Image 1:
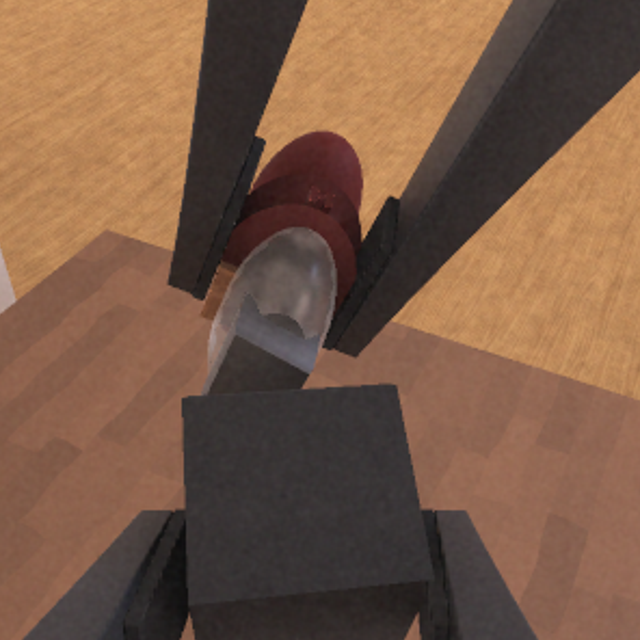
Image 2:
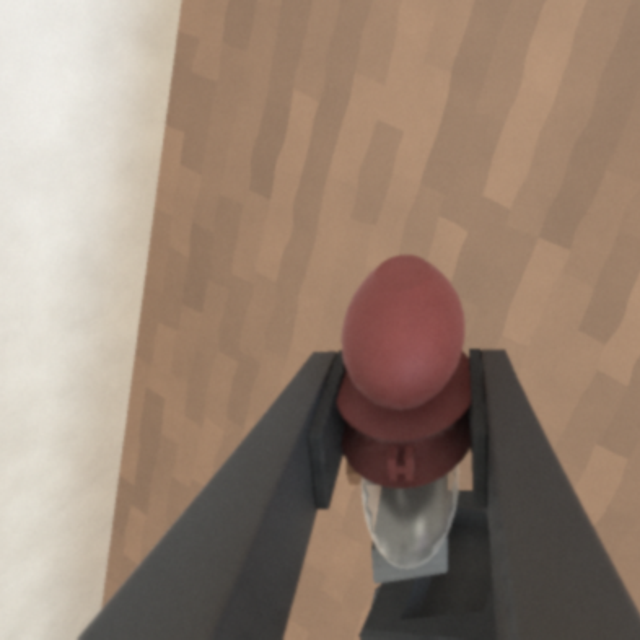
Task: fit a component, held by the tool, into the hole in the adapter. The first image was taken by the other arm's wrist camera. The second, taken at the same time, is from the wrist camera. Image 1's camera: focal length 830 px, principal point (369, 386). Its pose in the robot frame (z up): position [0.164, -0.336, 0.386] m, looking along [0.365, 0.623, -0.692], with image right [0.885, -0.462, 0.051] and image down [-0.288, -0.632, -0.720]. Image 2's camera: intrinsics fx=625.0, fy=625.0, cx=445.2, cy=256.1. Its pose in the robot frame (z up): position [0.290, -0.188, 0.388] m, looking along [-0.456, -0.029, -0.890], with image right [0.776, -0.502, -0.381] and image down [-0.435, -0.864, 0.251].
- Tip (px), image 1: (251, 394)
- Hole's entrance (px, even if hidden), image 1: (297, 446)
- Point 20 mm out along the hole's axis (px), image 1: (286, 349)
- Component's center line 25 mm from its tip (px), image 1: (277, 297)
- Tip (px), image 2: (414, 536)
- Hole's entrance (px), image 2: (459, 558)
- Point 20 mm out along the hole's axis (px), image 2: (430, 491)
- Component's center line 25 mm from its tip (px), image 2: (409, 437)
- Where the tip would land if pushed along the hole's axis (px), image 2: (428, 566)
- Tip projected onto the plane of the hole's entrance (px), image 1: (255, 442)

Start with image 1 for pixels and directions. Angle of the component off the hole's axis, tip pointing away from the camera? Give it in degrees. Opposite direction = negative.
-10

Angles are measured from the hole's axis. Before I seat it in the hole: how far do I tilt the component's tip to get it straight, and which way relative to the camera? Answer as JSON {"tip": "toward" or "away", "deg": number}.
{"tip": "away", "deg": 10}

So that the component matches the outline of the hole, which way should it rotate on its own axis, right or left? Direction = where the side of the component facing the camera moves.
Left

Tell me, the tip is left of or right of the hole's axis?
Left

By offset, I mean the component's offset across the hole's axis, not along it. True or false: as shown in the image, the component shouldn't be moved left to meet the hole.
True

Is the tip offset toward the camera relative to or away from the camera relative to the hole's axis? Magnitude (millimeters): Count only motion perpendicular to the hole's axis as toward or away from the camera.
Toward, 2.7 mm

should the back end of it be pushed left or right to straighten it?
left

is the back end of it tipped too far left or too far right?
right
